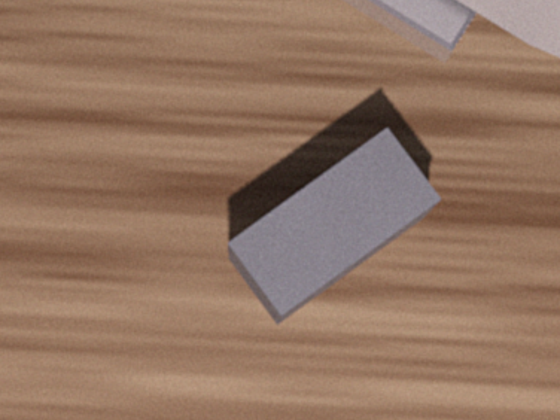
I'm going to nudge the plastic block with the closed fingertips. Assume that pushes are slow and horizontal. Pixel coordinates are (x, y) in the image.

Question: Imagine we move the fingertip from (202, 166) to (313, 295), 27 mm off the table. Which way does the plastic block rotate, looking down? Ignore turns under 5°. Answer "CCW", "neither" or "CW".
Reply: CCW
